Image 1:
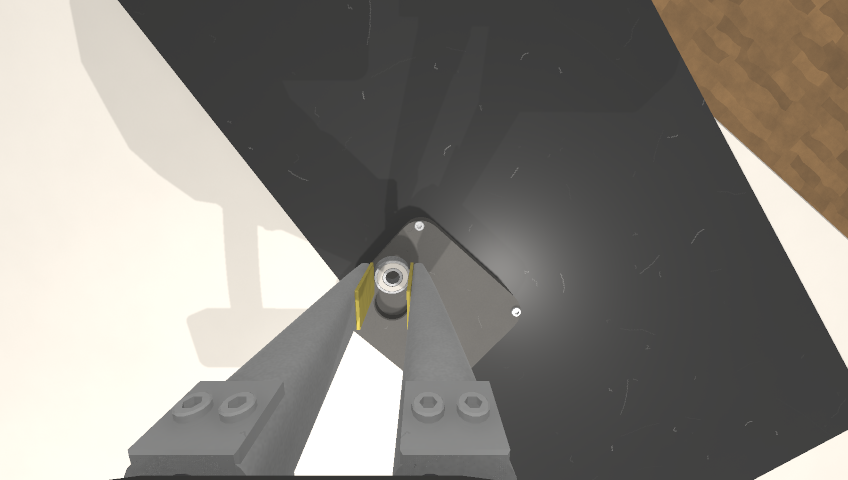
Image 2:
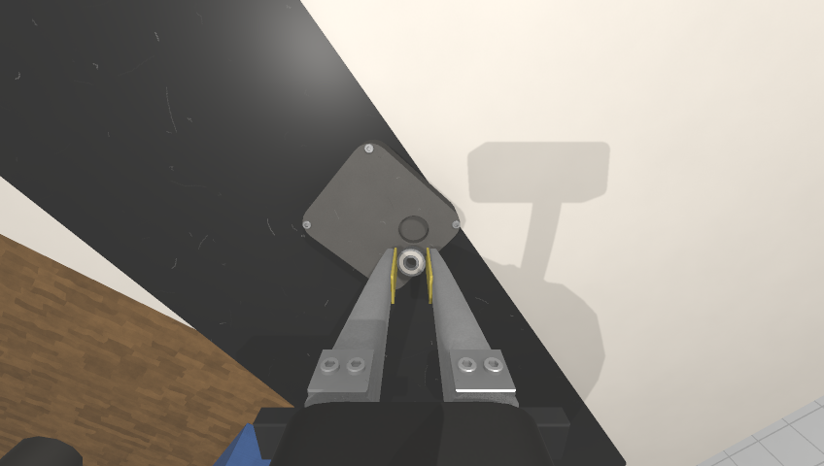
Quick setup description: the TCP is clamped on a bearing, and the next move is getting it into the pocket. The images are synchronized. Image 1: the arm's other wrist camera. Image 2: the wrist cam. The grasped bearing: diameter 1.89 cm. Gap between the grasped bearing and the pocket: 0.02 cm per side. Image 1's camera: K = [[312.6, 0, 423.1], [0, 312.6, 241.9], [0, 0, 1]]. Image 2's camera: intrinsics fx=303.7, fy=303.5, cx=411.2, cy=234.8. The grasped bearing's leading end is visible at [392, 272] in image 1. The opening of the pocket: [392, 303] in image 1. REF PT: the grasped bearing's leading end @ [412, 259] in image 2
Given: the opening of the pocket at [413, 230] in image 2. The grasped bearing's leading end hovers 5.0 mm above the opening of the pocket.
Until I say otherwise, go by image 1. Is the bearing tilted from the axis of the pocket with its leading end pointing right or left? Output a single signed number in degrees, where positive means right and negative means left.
-12
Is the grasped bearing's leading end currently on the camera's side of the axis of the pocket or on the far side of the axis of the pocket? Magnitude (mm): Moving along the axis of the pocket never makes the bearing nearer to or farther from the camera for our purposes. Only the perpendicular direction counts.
camera's side, 18.1 mm
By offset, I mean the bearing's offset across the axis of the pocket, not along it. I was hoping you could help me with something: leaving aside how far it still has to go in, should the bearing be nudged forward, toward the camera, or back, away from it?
back
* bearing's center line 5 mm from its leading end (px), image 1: [392, 276]
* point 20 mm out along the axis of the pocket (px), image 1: [387, 318]
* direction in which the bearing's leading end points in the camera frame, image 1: [-0.16, -0.32, 0.94]
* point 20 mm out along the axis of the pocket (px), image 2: [414, 243]
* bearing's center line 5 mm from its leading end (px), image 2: [411, 262]
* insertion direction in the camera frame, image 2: [-0.01, -0.40, 0.92]
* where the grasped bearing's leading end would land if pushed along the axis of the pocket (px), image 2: [412, 256]
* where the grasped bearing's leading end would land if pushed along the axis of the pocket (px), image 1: [393, 270]
